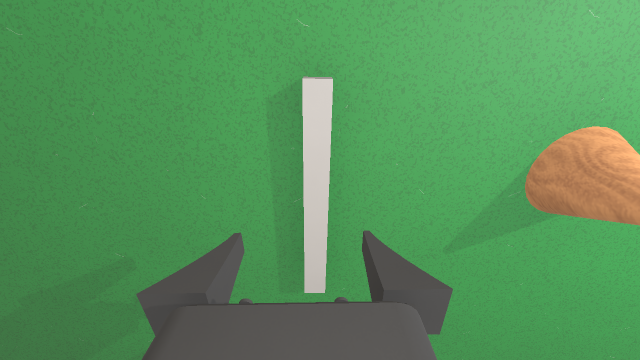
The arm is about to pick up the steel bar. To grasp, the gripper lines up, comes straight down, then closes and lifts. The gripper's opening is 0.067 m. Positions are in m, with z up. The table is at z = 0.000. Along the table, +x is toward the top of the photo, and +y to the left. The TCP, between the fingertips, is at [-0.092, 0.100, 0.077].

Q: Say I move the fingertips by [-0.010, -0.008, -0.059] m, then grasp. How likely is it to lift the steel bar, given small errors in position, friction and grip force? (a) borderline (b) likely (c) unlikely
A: a

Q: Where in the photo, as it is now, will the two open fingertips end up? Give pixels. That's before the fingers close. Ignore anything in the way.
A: [274, 203] and [359, 201]

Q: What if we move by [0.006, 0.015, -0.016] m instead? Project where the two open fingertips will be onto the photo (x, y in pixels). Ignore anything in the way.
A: [223, 216] and [334, 214]

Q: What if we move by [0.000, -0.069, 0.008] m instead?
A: [369, 251] and [494, 249]

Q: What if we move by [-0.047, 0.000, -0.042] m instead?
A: [264, 254] and [349, 253]

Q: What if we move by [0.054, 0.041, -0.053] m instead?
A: [190, 124] and [292, 122]

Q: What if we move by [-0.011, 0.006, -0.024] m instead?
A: [246, 230] and [347, 229]

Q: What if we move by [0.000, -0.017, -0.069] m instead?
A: [286, 185] and [369, 184]

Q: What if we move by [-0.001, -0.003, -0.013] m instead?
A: [254, 228] and [364, 227]

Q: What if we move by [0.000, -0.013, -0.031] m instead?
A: [274, 211] and [374, 210]
